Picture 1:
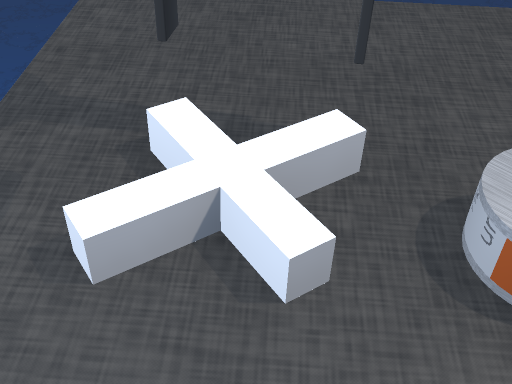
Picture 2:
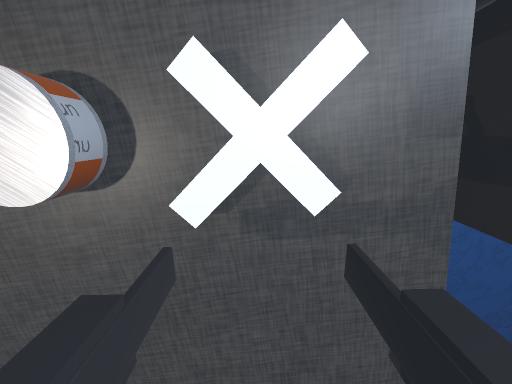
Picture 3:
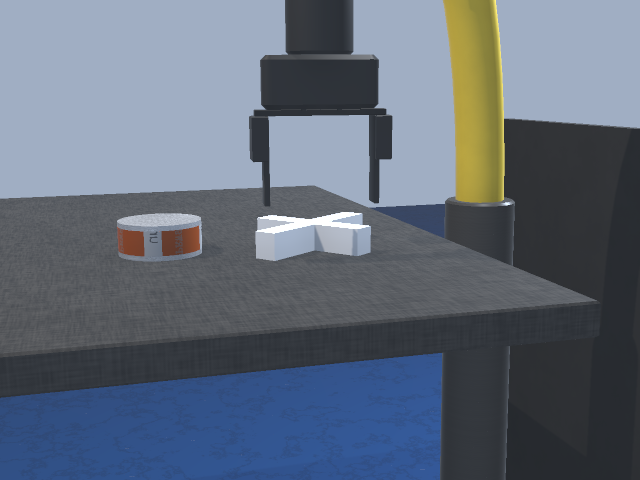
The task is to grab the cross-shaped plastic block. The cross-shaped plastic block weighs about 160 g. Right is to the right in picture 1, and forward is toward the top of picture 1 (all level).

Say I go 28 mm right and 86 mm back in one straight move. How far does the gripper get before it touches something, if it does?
All the way
